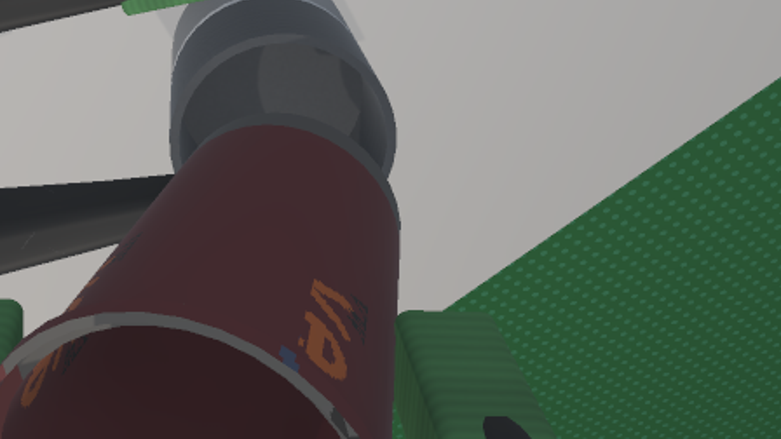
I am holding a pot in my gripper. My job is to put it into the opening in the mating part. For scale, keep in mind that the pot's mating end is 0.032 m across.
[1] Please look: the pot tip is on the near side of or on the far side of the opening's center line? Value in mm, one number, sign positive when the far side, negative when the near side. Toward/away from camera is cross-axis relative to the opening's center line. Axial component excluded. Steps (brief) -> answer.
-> Leading end at (285, 219), opening at (282, 142)
Gap along the axis ≈ 26.3 mm
Pushed straight in, it lands at (269, 142)
Its miss has a component of 3.1 px to the near side
Scale that way ≈ 5.52 px/mm
Offset = 3.1 / 5.52 = 0.6 mm
So: -0.6
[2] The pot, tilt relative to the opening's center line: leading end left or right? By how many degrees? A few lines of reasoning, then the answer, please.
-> Leading end at (285, 219)
30 mm back along its center line: (237, 343)
If it were straight, that would be at (314, 352)
The difference has a component of 72.7 px left
At about 8.92 px/mm, that's 72.7 / 8.92 = 8.2 mm
Its tail end leans asin(8.2 / 30) = 16° that way, so its leading end points right
So: right, 16°
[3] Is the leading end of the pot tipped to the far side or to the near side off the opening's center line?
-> far side
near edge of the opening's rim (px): (260, 45)
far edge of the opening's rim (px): (304, 234)
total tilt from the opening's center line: 16°
